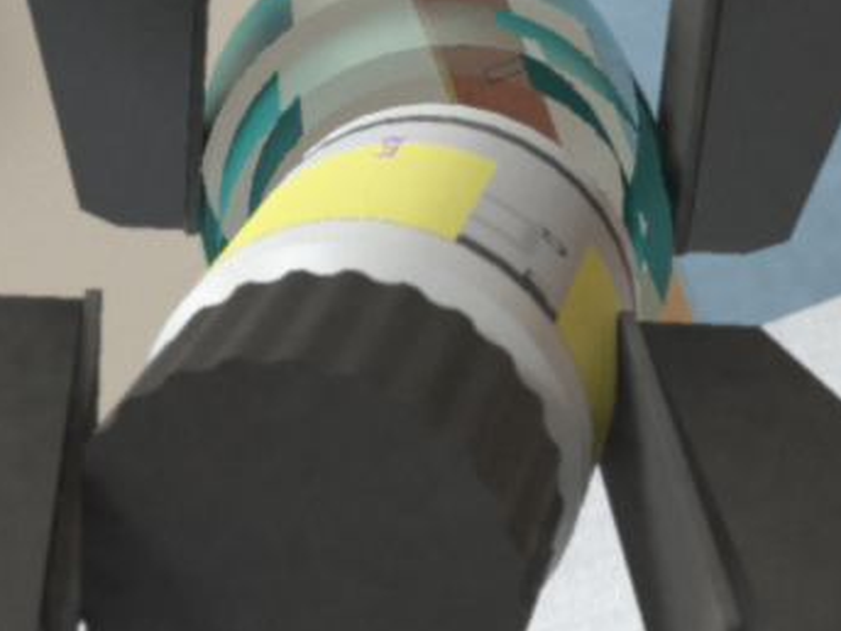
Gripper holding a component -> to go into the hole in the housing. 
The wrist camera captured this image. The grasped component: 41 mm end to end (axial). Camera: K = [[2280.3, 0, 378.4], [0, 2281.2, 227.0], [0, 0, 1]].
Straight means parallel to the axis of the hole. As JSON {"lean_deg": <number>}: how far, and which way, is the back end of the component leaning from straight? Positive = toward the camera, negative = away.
{"lean_deg": 5}
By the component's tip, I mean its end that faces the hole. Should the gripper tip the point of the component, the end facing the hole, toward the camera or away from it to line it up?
Toward the camera
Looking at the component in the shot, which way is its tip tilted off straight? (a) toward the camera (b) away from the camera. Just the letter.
b
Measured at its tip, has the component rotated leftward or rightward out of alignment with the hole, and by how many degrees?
Rightward, 16°
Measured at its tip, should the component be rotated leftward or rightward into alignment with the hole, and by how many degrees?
Leftward, 16°
